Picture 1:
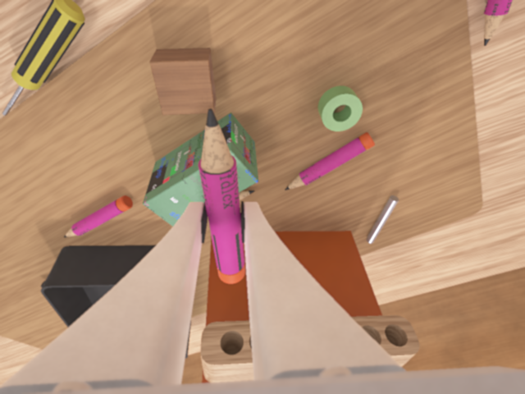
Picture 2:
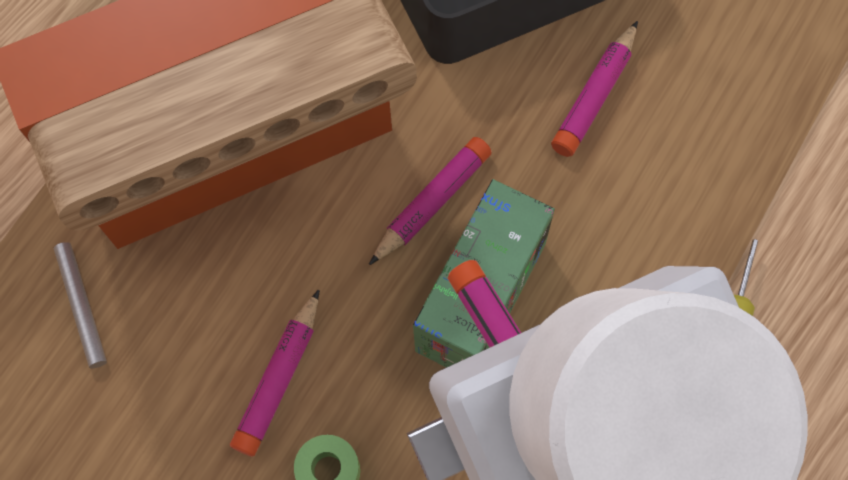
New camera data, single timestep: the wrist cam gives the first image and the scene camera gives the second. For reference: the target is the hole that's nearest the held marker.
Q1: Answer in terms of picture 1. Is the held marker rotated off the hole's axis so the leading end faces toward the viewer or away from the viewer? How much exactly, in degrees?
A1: 0°
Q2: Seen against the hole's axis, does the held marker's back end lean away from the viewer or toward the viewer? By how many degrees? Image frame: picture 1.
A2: 0°
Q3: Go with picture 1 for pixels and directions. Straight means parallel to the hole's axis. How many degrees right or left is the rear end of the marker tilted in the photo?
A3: 5° left.
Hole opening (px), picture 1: (232, 342)
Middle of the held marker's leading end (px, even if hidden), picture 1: (232, 272)
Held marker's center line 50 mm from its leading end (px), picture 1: (222, 204)
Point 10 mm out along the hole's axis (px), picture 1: (232, 336)
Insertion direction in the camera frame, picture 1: [-0.08, 0.74, 0.67]
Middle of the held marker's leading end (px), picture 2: (461, 268)
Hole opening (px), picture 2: (370, 92)
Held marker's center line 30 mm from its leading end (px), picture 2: (499, 329)
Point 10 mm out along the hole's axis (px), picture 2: (379, 111)
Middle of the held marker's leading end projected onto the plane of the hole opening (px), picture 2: (371, 91)
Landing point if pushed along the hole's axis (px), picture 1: (230, 342)
